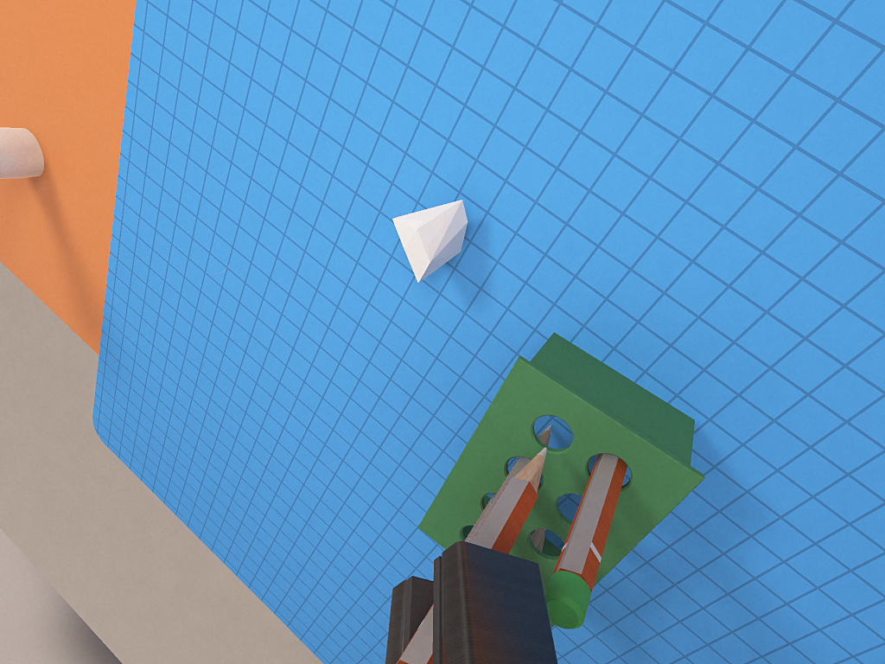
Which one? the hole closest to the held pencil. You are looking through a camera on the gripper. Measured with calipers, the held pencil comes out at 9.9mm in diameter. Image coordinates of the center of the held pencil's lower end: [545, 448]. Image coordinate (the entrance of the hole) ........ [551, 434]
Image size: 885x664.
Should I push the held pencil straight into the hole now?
Yes. It's lined up and straight, so push it straight in.
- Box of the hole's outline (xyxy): [532, 416, 572, 452]
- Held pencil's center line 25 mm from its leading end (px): [518, 496]
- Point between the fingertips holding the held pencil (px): [462, 577]
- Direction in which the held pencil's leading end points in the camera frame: [0.47, -0.34, 0.82]
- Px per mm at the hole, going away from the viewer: 2.5
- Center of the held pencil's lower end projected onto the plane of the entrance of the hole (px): [551, 437]
